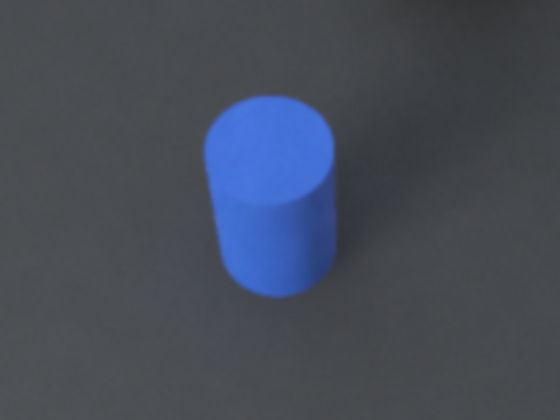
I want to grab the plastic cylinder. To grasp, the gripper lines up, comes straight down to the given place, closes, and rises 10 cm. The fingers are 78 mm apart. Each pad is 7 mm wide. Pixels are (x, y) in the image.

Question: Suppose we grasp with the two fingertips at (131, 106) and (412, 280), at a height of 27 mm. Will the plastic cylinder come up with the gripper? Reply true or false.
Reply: true
